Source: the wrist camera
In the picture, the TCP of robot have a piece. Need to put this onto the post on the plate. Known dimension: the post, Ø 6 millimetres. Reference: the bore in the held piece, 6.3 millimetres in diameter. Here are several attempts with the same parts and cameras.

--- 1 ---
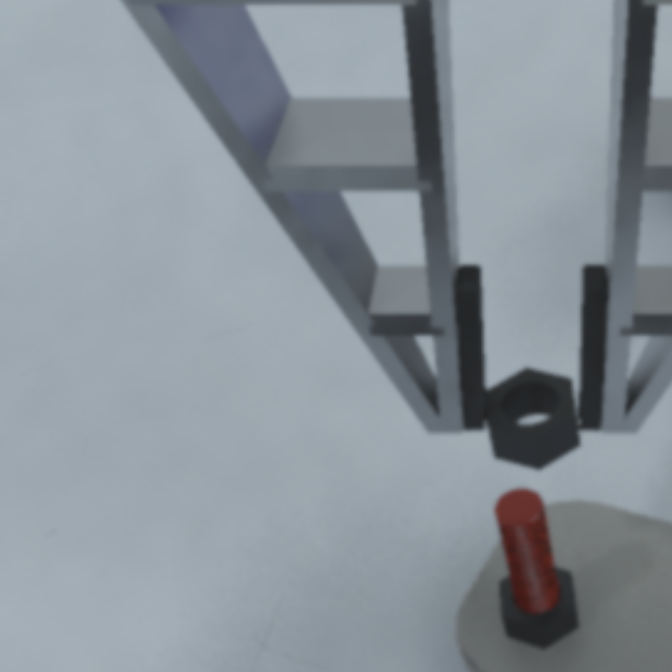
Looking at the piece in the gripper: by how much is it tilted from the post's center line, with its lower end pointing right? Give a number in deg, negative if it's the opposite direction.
0

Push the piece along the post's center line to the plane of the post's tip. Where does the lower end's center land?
(545, 492)

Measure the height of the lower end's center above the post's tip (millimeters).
9.5 mm

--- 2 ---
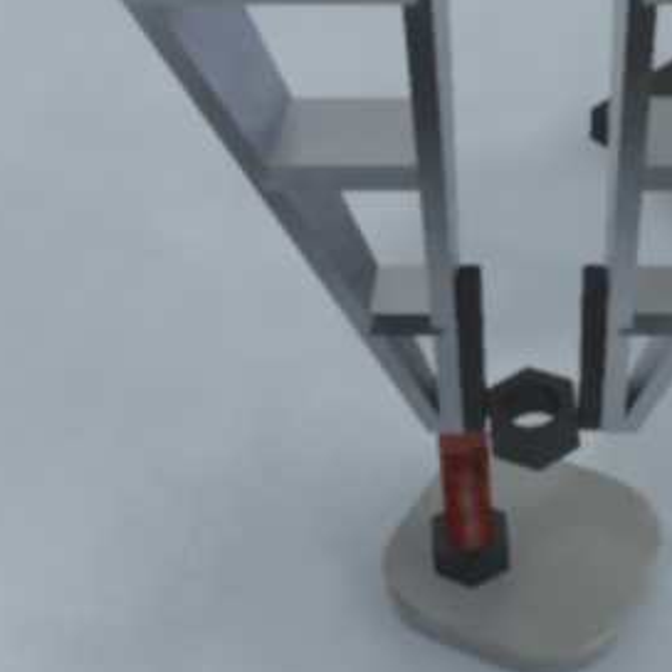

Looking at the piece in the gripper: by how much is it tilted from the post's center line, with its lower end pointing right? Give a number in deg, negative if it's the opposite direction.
4

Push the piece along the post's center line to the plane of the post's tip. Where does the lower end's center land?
(535, 455)

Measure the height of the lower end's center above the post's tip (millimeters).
3.3 mm

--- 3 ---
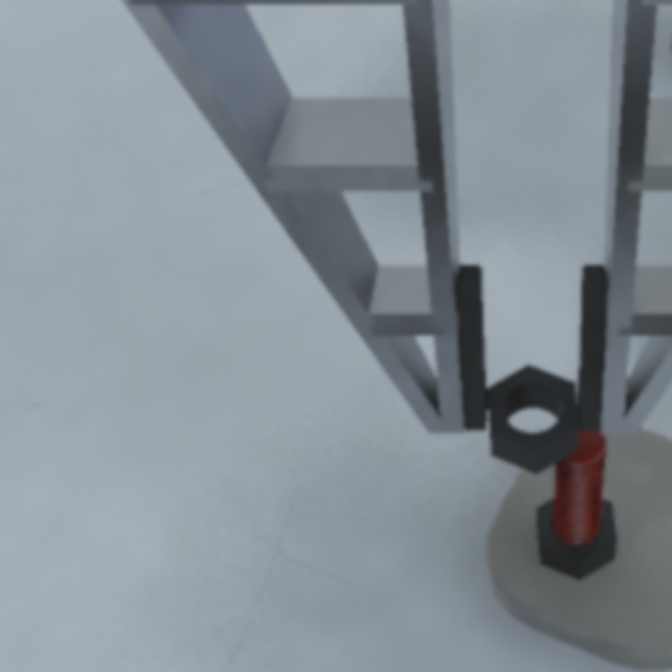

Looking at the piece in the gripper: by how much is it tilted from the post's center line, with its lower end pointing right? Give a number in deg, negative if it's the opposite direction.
0

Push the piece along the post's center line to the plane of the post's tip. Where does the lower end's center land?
(532, 442)

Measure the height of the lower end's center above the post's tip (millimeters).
1.7 mm

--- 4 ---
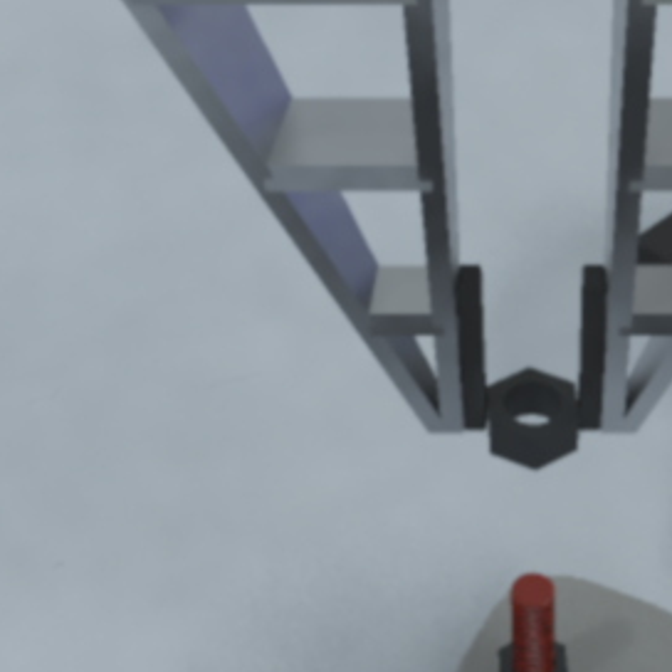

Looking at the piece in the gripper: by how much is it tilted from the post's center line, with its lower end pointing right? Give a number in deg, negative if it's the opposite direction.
-1

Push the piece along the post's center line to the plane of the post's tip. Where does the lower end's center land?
(532, 589)

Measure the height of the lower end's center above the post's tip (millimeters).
28.0 mm

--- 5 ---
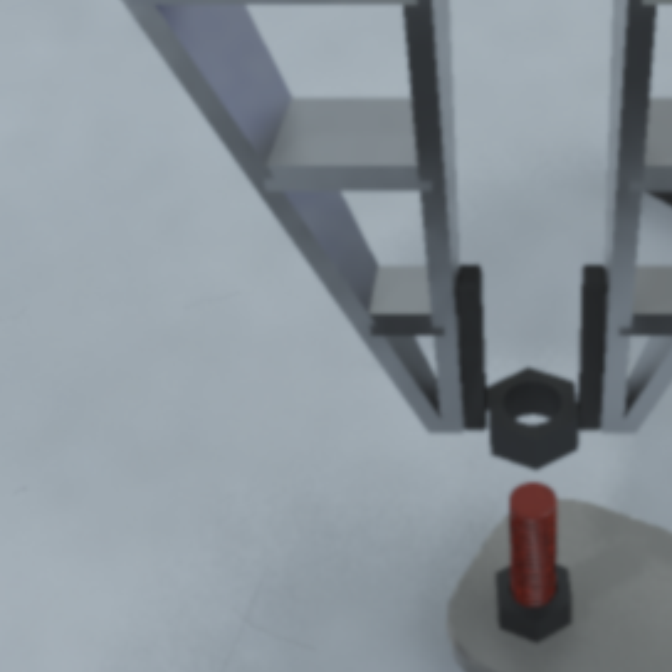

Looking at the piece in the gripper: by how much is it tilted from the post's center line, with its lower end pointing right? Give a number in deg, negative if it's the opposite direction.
0

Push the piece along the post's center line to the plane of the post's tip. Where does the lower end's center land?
(533, 499)

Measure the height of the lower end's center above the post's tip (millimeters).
10.5 mm

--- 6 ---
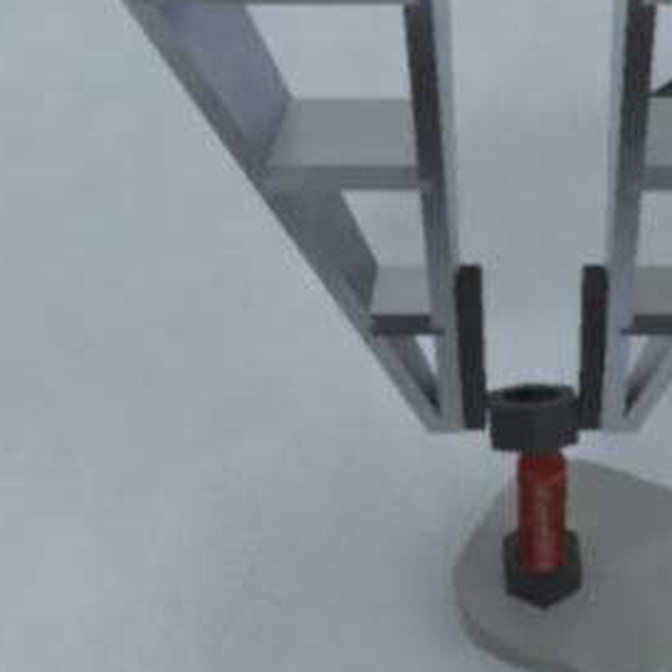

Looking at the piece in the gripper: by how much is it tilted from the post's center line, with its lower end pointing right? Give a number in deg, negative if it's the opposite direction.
3

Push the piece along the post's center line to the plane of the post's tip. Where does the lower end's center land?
(534, 468)

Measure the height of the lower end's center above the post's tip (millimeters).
4.6 mm

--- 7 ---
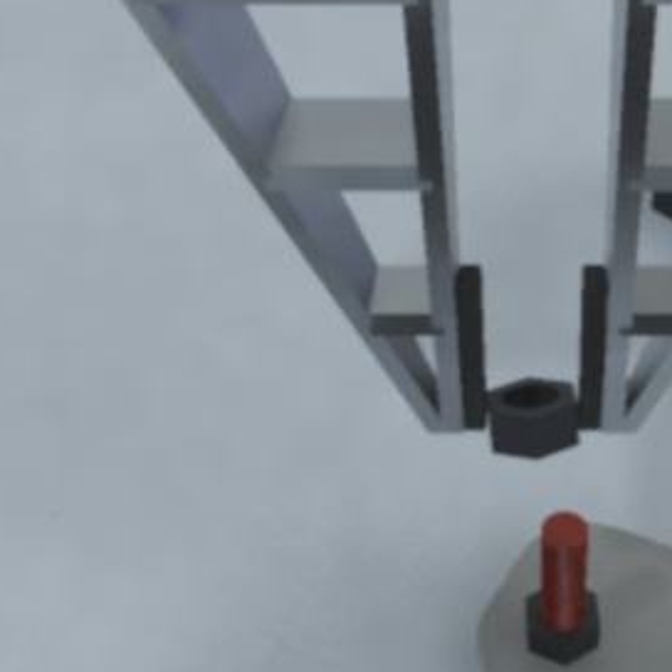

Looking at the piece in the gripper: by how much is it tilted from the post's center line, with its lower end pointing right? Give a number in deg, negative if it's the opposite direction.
5

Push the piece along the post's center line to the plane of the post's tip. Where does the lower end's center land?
(534, 530)

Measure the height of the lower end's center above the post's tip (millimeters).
15.5 mm

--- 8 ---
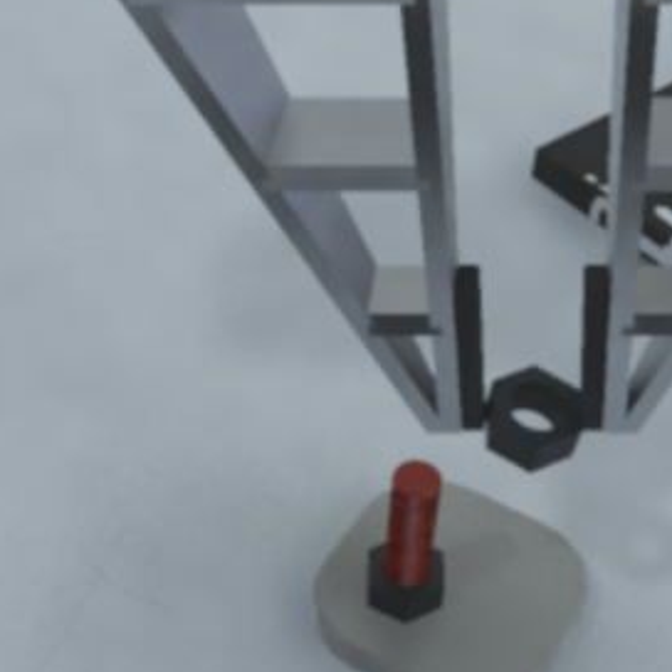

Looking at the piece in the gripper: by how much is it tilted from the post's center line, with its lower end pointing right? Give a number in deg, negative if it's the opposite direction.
-4

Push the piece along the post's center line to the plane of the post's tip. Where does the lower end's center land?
(514, 489)

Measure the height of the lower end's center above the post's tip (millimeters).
9.4 mm
